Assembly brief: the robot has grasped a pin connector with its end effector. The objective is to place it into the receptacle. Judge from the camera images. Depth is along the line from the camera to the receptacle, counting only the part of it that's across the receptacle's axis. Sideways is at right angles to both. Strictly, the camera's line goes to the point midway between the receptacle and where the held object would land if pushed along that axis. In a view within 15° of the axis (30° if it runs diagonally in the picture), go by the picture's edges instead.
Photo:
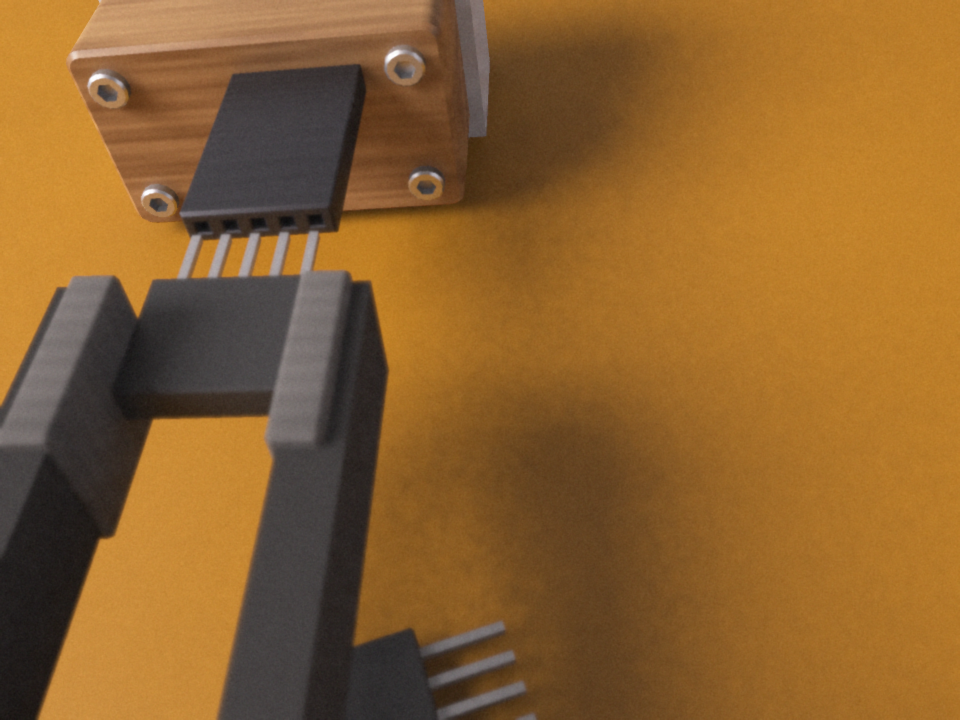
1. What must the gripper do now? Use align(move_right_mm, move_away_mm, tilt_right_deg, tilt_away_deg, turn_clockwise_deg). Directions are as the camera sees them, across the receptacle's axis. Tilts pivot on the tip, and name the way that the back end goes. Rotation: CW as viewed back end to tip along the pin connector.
align(-0.1, 0.2, 0, 2, -3)
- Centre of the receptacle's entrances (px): (258, 224)
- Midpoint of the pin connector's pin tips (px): (256, 236)
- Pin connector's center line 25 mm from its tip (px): (210, 397)
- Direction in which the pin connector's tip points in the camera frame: [0.02, -0.73, 0.68]
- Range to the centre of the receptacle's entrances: 11.7 cm
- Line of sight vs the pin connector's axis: 42°
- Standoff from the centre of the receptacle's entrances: 2.5 mm
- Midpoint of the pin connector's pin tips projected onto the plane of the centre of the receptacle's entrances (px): (259, 223)
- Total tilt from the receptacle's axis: 2°
